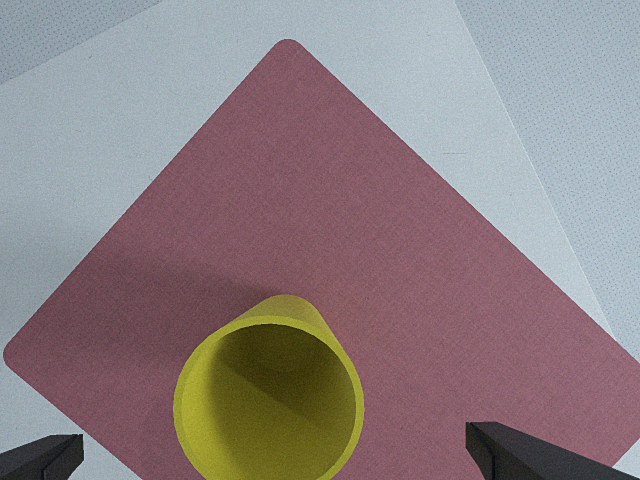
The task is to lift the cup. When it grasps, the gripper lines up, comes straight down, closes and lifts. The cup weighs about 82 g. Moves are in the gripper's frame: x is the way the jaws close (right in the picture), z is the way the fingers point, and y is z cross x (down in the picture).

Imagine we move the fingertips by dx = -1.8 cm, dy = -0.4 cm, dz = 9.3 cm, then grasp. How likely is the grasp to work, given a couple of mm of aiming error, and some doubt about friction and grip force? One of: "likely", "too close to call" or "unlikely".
too close to call
